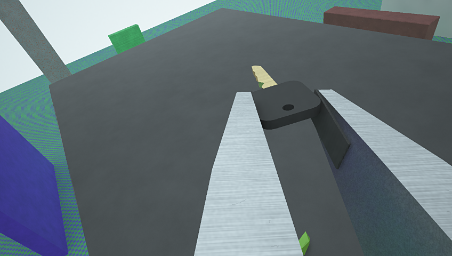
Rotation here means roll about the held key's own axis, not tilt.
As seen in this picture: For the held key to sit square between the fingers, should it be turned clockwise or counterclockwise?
Clockwise
